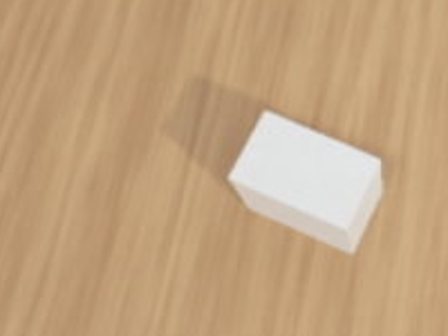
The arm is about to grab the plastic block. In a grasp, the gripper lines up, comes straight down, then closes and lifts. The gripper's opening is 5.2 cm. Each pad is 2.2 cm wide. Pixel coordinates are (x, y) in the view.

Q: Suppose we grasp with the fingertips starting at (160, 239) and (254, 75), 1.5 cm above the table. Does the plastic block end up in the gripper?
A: No.
